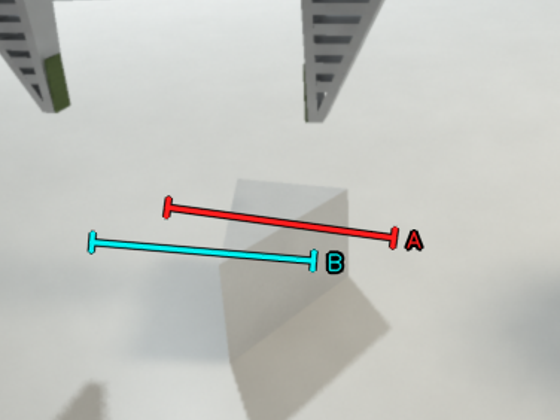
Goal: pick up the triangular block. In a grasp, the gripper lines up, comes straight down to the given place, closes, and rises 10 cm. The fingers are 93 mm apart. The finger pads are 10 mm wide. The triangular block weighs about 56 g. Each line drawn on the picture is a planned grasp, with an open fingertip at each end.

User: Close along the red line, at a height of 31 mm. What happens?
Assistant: It's held firmly, and lifts cleanly.
